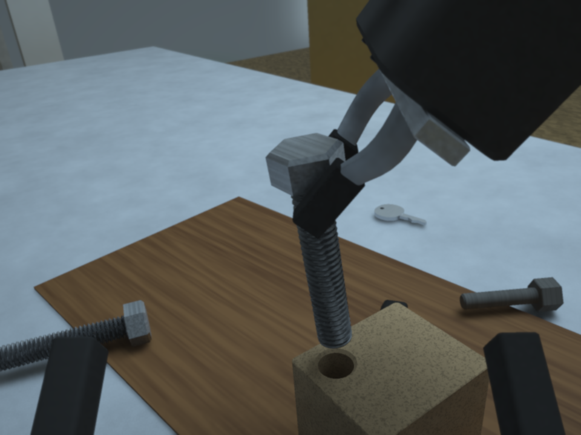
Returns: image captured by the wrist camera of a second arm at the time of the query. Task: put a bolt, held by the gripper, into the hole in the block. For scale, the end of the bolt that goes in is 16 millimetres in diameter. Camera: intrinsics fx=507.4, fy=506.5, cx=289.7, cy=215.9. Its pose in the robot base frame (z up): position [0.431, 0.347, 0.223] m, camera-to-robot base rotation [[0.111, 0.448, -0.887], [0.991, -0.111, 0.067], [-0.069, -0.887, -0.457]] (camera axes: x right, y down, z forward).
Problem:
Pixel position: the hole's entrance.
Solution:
(335, 363)
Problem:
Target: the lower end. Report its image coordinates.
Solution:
(335, 337)
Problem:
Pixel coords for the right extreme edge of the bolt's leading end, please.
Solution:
(351, 335)
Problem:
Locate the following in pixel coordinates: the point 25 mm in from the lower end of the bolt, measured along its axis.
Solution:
(327, 293)
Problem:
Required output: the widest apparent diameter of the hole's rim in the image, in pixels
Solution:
36
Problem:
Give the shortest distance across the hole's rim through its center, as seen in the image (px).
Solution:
26
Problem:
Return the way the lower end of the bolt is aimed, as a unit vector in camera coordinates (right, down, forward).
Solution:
[0.17, 0.86, 0.48]
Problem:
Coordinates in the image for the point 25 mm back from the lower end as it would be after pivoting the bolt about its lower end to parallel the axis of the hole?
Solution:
(333, 291)
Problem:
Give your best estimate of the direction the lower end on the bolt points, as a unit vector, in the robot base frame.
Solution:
[-0.03, 0.10, -0.99]
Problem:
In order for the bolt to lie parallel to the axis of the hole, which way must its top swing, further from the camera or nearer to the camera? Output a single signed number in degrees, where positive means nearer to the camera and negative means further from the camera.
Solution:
-2
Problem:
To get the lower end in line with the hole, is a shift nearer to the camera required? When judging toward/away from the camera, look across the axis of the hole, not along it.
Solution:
yes
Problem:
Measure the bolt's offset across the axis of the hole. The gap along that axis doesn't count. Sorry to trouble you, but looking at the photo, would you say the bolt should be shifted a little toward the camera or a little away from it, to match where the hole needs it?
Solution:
toward
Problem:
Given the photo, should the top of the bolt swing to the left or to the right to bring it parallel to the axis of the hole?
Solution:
right
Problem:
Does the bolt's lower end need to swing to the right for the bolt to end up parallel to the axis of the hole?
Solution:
no
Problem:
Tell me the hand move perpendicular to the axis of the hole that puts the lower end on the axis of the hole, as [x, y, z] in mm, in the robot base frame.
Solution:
[4.5, -0.9, 0.0]
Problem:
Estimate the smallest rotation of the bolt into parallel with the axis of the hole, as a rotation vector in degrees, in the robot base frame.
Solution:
[-6, -1, 0]
